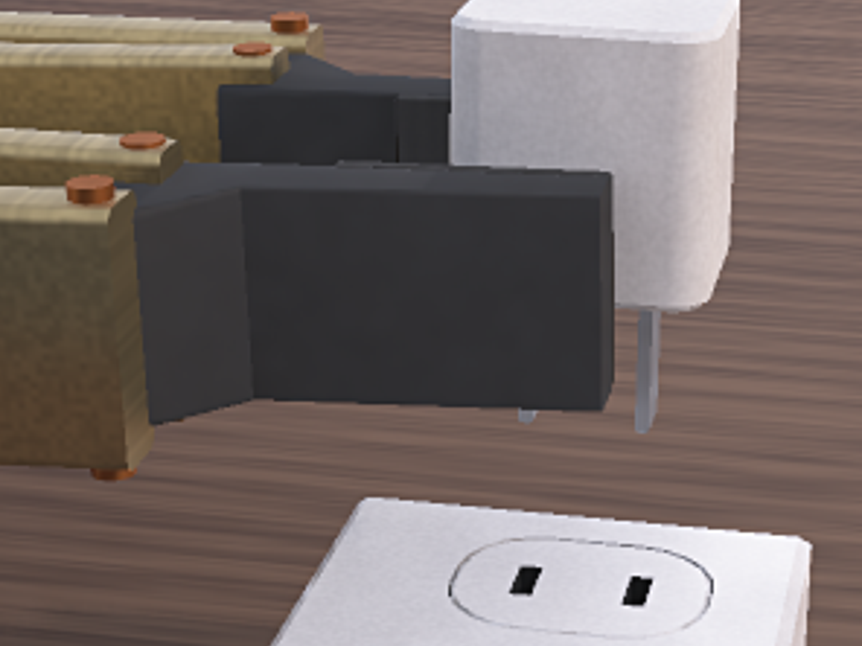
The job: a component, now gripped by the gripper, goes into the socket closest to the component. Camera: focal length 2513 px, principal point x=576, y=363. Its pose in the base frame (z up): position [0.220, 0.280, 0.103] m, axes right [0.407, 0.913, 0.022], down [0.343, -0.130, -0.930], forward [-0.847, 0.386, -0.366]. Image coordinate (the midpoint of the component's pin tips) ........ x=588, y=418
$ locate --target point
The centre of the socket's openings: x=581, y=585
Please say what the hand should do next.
It's lined up and straight, so guide it straight in.
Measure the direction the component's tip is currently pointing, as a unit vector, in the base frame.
[0.00, 0.00, -1.00]
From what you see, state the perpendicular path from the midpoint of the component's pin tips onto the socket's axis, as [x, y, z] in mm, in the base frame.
[-0.2, -0.2, 0.0]
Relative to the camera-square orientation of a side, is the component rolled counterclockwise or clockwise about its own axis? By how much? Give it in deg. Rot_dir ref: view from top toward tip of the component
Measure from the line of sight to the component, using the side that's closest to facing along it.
Clockwise, 9°
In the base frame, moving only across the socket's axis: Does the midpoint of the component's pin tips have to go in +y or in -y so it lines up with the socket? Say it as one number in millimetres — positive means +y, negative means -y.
0
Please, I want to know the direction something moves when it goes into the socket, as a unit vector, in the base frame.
[0.00, 0.00, -1.00]
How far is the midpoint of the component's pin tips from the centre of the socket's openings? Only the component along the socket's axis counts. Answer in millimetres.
20 mm
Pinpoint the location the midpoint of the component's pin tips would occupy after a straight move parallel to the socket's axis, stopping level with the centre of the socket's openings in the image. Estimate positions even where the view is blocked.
x=583, y=586
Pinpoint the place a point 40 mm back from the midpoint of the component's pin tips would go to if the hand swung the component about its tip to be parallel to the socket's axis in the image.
x=597, y=61
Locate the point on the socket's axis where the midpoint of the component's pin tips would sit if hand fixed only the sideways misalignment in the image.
x=585, y=418
